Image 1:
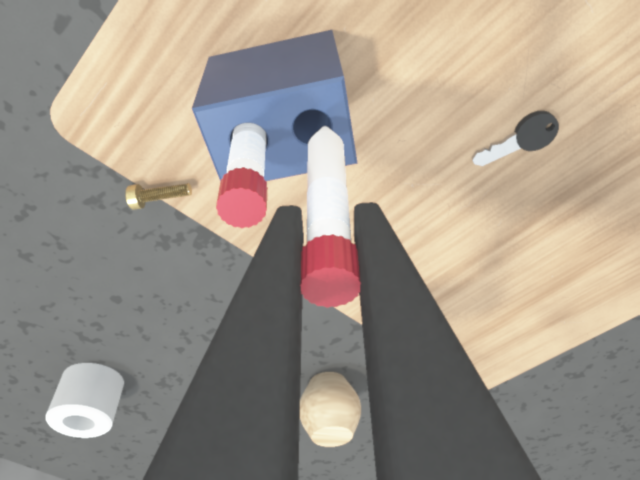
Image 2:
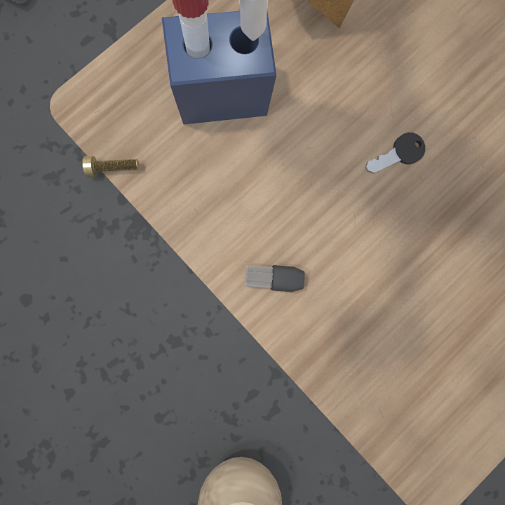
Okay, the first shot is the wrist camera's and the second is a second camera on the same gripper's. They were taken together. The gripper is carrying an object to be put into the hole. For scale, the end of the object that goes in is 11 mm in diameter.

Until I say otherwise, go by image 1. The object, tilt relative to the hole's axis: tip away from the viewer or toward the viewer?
toward
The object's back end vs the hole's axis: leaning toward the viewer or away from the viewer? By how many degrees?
away, 3°
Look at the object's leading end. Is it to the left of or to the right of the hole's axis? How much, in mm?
right, 4 mm
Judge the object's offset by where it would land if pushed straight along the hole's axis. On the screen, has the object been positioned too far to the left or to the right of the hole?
It has been positioned too far to the right.
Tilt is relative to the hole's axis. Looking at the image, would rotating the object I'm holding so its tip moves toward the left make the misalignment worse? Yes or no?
No
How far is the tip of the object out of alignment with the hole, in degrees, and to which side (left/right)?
3 degrees, right
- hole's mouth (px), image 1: (312, 128)
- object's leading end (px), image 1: (325, 130)
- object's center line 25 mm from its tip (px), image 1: (326, 175)
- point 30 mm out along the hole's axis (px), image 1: (317, 178)
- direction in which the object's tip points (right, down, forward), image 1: [0.00, -0.69, 0.72]
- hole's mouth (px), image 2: (244, 39)
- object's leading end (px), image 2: (253, 37)
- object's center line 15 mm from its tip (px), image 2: (253, 16)
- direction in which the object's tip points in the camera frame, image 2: [-0.02, 0.00, 1.00]
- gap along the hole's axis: 2 mm
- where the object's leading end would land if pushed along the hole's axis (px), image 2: (252, 40)
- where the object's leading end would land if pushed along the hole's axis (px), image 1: (324, 127)
